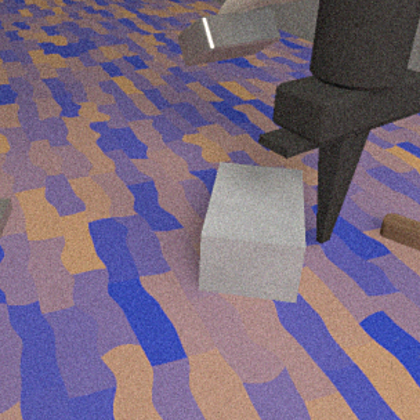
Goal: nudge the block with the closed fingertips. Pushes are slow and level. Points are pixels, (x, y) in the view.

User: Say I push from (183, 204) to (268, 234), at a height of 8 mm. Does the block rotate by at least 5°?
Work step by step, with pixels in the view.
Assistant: In the view, it goes mostly right.
The center of mass is at (254, 225). Projected to the push's height, it's at (252, 241).
The push's line passes above the center of mass.
Pushing right, above the center of mass, turns it clockwise.
Answer: Yes.
